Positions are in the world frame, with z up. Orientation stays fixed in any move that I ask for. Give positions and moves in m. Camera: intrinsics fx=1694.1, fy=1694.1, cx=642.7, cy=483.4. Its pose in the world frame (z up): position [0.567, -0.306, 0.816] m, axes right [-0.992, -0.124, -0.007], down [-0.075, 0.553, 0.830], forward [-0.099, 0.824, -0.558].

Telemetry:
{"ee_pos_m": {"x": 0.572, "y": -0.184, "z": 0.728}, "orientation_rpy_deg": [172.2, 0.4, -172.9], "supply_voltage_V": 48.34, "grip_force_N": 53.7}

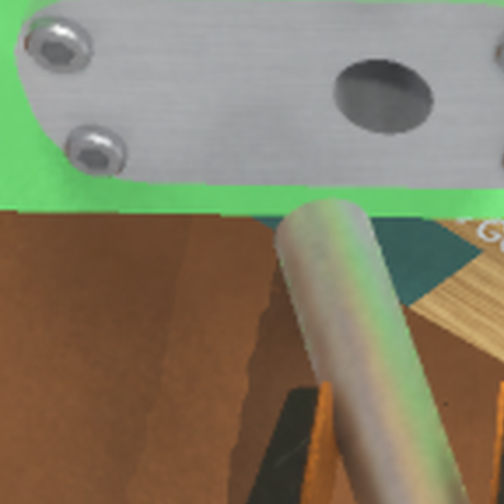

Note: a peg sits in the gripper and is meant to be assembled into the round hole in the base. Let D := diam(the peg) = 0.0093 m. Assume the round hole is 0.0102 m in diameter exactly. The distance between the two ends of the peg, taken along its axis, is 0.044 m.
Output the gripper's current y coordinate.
-0.184
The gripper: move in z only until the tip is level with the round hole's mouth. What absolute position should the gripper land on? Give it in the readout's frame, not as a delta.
{"x": 0.572, "y": -0.184, "z": 0.709}
